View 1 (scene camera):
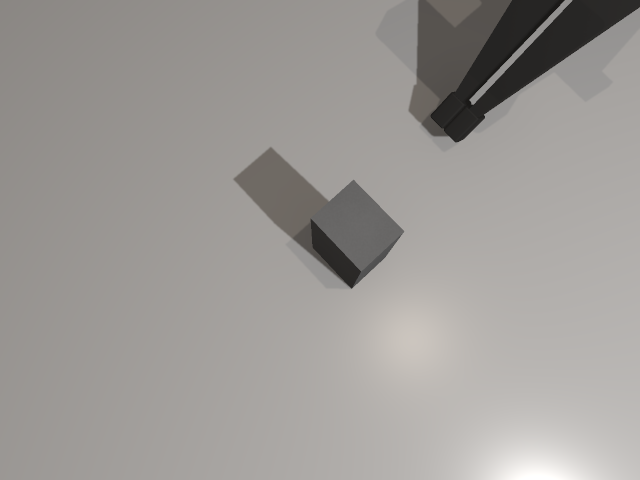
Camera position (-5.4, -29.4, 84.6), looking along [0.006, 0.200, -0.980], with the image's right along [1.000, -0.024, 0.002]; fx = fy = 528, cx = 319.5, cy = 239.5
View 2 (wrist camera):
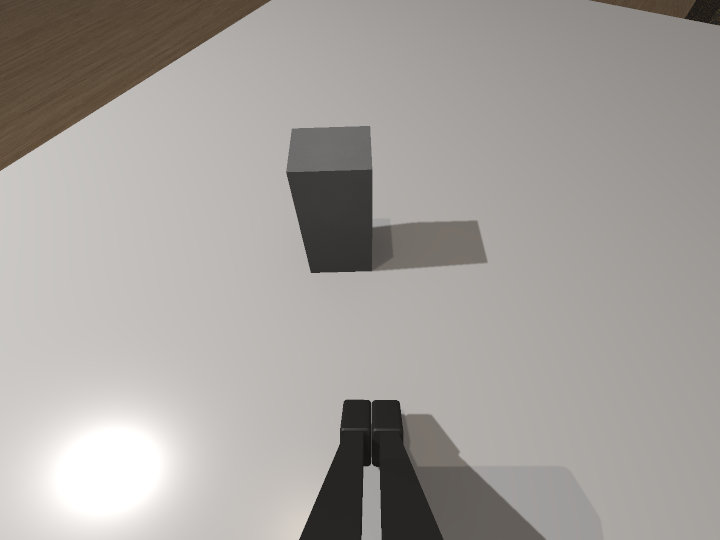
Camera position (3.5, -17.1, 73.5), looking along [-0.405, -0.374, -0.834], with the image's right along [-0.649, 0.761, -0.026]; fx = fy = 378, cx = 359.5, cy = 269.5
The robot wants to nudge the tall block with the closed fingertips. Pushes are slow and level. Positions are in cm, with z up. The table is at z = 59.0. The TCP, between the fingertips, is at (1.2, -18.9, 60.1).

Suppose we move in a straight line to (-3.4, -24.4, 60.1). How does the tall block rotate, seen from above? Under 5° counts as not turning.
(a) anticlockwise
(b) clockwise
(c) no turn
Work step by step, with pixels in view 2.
The push goes from (371, 416) to (341, 248).
In view 2, it goes mostly up.
The center of mass is at (336, 208). Projected to the push's height, it's at (340, 237).
The push's line passes through the center of mass.
Pushing up, through the center of mass, slides it with almost no turn.
Answer: c

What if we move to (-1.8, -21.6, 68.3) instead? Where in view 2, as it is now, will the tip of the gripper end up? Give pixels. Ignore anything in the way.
(365, 132)

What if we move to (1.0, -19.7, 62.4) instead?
(354, 374)

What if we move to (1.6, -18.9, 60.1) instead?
(365, 424)

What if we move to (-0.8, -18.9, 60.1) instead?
(406, 372)
